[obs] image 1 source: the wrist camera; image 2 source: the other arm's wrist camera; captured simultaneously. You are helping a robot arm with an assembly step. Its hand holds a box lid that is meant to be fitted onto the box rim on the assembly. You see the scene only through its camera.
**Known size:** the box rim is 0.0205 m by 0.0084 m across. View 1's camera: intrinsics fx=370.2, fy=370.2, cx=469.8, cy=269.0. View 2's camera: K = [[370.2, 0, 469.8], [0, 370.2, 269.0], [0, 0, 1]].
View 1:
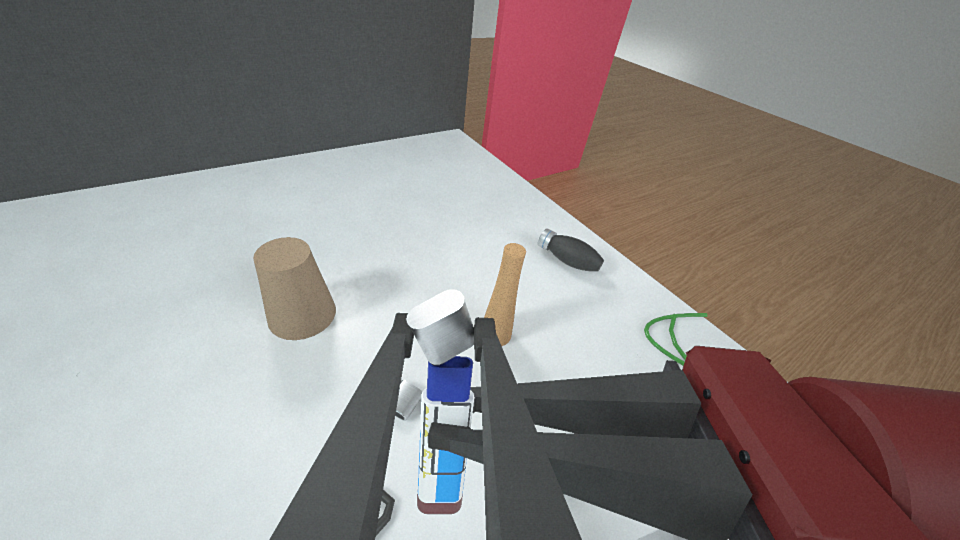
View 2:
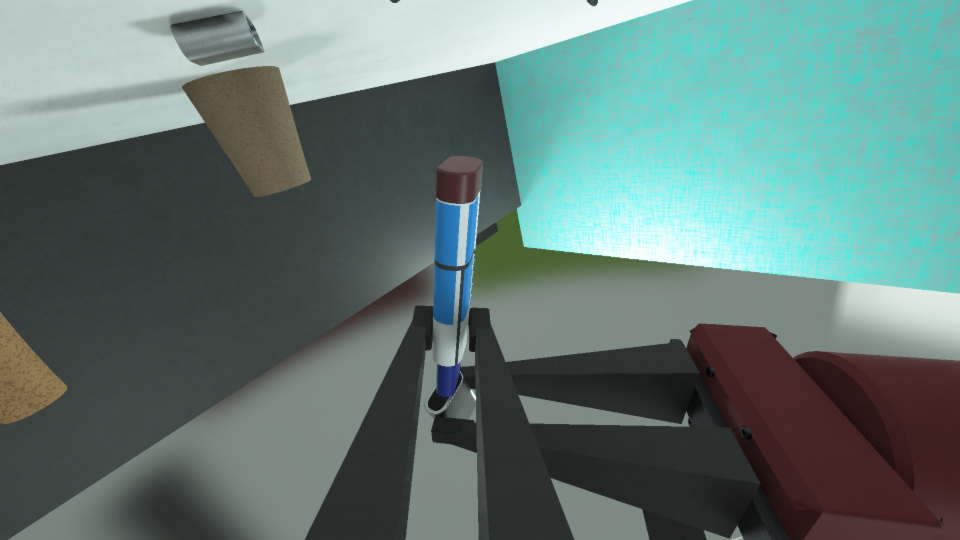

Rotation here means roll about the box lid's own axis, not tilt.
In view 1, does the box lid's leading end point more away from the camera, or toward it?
Away

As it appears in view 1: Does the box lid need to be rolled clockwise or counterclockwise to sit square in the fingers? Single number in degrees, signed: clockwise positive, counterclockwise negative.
+27

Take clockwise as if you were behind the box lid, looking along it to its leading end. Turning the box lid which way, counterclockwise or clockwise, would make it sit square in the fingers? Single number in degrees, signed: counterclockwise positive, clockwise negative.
-27
